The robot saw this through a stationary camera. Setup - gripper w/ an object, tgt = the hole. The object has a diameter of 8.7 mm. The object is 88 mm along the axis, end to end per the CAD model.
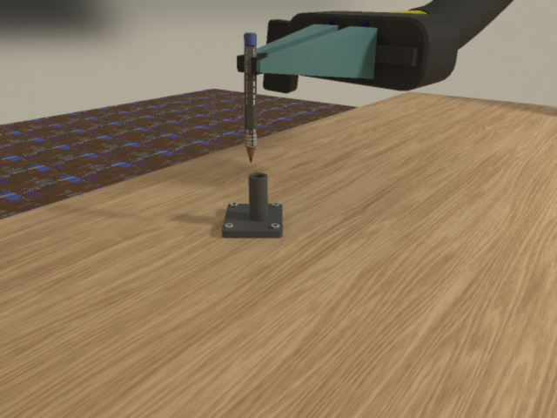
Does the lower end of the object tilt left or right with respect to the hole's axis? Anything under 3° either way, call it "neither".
neither
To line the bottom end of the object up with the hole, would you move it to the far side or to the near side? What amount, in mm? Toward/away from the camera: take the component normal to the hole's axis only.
Hard to tell from this view: somewhere between 2.0 mm to the far side and 13.0 mm to the far side. I'd look again from closer, or from another side.
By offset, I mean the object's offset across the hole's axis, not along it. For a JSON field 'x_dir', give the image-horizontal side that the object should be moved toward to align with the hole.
right
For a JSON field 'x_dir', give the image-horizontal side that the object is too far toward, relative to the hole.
left
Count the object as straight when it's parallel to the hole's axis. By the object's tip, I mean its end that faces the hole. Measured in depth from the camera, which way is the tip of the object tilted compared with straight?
Toward the camera
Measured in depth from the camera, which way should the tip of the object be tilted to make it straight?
Away from the camera
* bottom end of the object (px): (250, 162)
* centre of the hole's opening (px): (258, 175)
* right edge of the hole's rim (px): (264, 175)
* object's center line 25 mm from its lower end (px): (250, 127)
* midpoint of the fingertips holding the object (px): (246, 65)
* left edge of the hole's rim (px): (251, 175)
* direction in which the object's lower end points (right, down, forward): [-0.01, 0.95, 0.30]
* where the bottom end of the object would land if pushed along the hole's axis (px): (251, 177)
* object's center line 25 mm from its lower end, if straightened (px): (250, 128)
